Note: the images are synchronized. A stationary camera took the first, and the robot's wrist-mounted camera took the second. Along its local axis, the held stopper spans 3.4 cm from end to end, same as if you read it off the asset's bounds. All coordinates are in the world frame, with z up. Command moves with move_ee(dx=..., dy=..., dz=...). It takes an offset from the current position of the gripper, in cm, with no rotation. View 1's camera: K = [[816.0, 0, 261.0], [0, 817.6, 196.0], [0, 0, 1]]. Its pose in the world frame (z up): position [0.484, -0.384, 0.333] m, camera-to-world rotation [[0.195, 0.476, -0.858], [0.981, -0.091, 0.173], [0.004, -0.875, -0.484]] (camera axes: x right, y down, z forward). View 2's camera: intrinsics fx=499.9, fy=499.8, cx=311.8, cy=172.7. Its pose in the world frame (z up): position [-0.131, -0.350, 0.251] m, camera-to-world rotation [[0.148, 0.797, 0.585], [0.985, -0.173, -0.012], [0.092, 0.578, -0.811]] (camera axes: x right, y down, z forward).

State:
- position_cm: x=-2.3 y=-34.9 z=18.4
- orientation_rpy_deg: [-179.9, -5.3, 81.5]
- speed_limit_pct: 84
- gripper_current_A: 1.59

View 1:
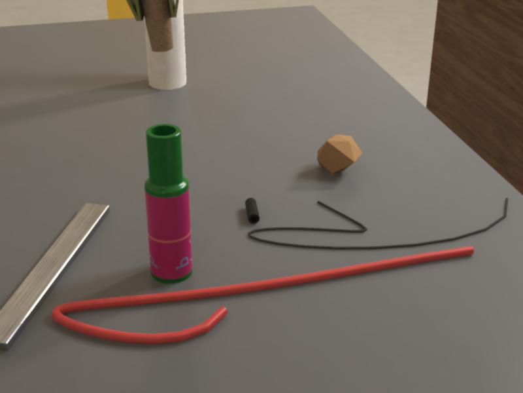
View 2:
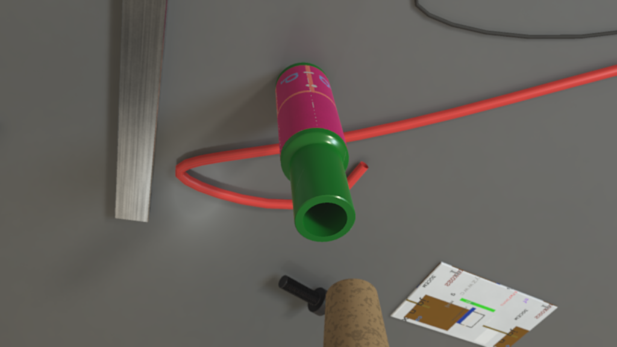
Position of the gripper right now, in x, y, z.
x=-2.3 y=-34.9 z=18.4

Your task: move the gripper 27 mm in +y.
move_ee(dx=0.0, dy=2.7, dz=0.0)
